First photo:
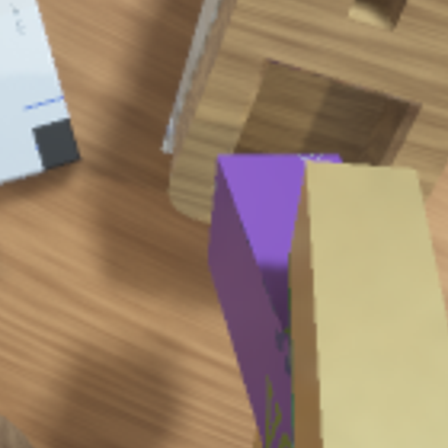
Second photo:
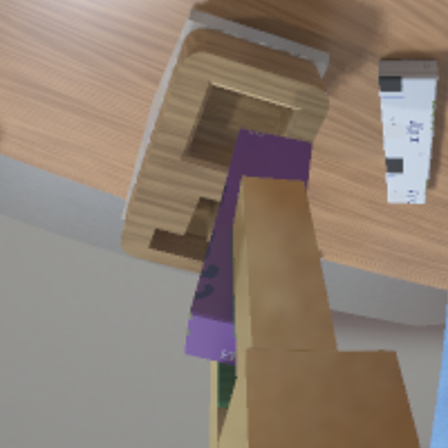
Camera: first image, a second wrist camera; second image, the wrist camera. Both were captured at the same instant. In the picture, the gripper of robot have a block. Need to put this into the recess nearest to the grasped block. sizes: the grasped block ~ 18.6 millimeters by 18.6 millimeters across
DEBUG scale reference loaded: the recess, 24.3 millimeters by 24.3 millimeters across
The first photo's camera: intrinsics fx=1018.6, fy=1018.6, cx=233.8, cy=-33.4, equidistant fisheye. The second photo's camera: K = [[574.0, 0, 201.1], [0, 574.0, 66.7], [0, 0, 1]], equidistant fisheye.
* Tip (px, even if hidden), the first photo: (271, 207)
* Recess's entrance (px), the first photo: (315, 147)
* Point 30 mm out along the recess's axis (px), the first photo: (324, 269)
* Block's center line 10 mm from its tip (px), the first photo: (285, 240)
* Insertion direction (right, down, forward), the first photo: [0.02, -0.43, 0.90]
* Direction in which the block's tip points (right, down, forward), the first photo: [-0.18, -0.27, 0.95]
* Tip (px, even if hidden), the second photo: (270, 160)
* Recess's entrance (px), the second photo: (240, 135)
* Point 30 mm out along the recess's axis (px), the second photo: (244, 202)
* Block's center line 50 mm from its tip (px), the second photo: (236, 326)
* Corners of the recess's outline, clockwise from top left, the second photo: (213, 87), (296, 112), (264, 179), (186, 157)
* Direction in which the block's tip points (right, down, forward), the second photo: [0.22, -0.56, 0.80]
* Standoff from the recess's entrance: 14 mm
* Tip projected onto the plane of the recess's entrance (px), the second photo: (266, 131)
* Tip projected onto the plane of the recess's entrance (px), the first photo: (270, 153)

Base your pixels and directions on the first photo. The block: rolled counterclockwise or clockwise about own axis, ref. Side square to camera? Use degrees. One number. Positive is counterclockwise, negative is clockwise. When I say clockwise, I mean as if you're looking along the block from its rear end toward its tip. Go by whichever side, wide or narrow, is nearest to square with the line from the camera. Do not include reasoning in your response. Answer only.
-26

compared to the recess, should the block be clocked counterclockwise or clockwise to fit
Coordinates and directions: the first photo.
clockwise

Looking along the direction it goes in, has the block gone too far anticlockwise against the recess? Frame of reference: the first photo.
Yes

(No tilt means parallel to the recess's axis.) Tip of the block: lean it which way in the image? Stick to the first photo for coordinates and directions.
Right

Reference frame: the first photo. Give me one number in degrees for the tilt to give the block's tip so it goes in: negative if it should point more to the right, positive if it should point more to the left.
-12°

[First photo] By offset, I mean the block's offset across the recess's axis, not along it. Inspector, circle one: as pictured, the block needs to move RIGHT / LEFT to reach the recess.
Right

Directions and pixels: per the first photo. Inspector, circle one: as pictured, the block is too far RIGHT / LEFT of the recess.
Left

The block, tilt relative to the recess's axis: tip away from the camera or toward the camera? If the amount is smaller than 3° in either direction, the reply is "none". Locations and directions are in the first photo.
Away

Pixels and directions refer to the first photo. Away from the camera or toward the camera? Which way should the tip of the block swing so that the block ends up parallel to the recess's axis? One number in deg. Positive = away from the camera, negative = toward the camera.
-9

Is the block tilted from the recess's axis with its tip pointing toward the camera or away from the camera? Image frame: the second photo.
Toward

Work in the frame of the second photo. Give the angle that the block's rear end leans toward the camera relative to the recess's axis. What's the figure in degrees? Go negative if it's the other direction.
-8
